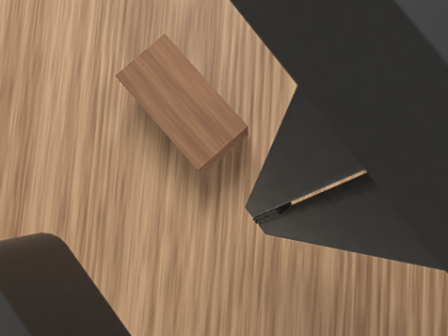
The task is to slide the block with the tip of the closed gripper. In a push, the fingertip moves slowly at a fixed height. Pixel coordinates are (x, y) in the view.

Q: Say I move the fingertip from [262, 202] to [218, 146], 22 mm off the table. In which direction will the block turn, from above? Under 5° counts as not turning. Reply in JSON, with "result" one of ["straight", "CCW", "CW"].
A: {"result": "straight"}
